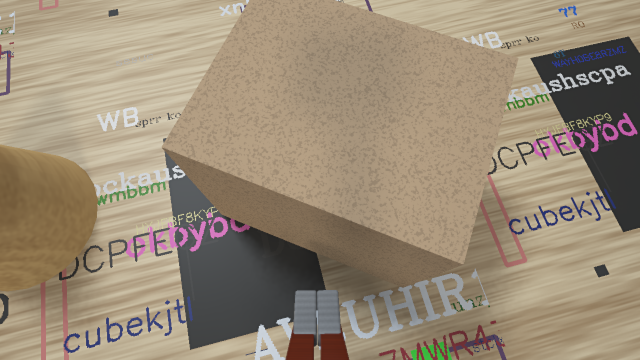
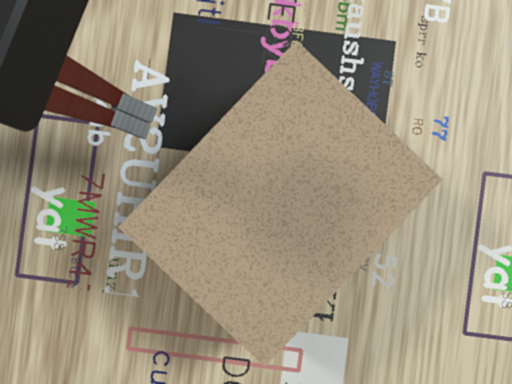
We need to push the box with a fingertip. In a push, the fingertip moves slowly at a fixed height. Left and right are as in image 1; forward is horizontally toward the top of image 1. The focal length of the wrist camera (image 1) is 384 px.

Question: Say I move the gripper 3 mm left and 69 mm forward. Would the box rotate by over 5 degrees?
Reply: Yes.

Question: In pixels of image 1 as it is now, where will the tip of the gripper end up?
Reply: (310, 132)

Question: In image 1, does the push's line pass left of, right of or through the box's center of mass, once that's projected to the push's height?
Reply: Left of it

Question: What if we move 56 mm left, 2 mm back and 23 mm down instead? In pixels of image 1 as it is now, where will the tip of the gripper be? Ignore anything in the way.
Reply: (185, 305)

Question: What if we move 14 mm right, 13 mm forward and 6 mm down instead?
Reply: (351, 263)

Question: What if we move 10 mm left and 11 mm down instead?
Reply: (291, 298)

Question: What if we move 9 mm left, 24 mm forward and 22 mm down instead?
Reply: (297, 243)

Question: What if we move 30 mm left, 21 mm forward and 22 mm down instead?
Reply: (250, 249)

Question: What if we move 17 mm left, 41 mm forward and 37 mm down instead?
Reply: (284, 215)
